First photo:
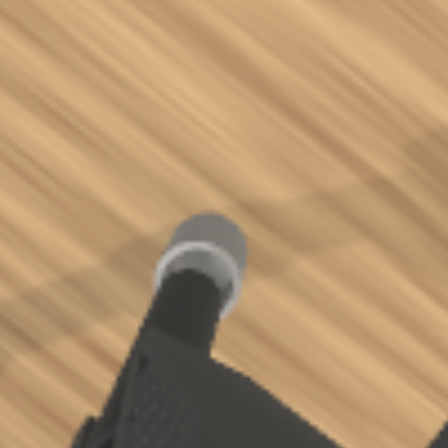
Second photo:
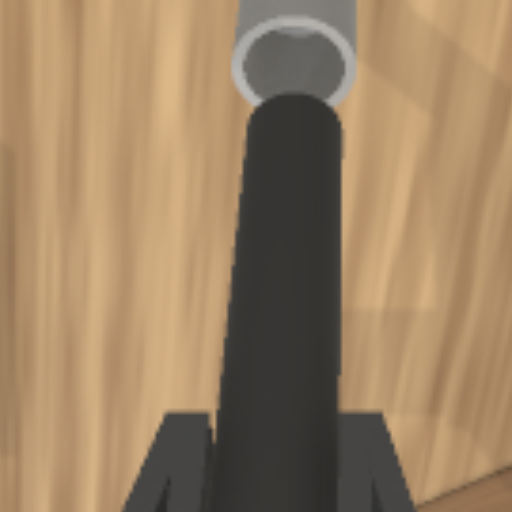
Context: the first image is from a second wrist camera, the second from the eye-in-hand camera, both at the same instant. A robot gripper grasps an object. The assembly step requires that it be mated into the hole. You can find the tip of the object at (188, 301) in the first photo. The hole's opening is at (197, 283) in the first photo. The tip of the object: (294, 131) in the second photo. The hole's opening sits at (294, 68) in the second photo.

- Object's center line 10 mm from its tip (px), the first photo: (181, 321)
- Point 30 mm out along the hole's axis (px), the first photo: (177, 342)
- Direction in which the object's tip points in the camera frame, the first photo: [0.19, -0.11, 0.98]
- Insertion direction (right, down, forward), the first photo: [0.18, -0.11, 0.98]
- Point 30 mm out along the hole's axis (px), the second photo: (283, 247)
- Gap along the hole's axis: 12.5 mm
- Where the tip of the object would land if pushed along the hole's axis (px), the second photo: (298, 64)
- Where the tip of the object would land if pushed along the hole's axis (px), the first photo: (196, 279)
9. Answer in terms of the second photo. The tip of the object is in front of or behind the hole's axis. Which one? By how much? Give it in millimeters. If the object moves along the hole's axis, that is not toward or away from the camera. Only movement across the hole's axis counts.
0.6 mm in front
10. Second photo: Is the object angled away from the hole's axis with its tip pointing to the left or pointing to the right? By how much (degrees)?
0 deg
